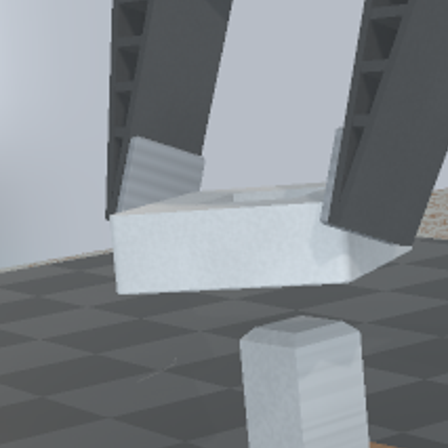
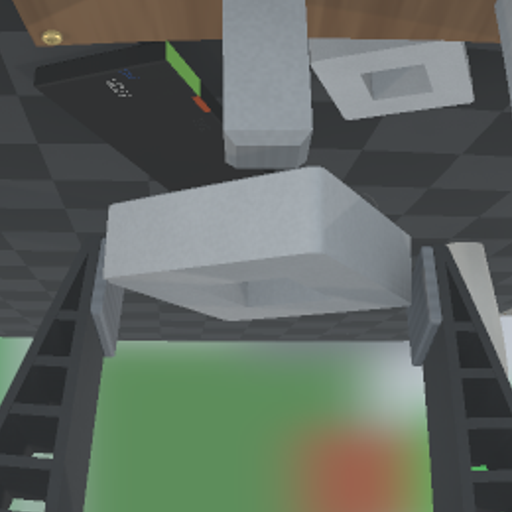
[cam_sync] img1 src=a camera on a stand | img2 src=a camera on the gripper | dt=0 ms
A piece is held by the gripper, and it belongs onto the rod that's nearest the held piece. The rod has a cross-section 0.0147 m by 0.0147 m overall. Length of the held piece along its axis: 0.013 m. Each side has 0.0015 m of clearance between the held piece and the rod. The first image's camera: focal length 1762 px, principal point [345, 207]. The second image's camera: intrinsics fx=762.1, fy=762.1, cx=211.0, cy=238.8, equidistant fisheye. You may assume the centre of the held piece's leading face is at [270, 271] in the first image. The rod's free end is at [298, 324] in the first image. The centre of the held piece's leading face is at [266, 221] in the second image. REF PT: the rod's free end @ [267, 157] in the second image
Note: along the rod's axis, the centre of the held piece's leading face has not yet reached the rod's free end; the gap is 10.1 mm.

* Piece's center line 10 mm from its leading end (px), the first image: [265, 212]
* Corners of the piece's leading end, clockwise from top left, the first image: [113, 295], [204, 260], [415, 248], [350, 283]

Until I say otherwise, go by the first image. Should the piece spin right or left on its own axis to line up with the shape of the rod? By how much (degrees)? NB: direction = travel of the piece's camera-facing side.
Left, 30.8°

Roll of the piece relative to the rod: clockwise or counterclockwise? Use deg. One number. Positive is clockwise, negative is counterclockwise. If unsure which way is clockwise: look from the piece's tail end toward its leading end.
-30.8
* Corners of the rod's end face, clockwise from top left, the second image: [235, 145], [300, 145], [296, 167], [236, 168]

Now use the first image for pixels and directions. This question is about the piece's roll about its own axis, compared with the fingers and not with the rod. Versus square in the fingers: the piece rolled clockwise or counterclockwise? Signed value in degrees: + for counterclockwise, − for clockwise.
30.8
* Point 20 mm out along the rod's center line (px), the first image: [288, 209]

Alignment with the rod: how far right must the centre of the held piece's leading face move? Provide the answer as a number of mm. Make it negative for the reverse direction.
3.9

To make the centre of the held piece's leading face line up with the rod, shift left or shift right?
Right

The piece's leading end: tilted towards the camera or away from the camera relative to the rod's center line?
Towards

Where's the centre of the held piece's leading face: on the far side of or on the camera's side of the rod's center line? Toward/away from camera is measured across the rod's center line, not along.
Camera's side
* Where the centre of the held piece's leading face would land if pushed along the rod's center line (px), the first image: [276, 329]

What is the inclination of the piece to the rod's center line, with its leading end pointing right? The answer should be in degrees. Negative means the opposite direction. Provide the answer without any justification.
0.5
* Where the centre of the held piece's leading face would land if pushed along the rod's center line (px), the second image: [265, 167]
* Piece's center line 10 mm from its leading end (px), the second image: [265, 277]
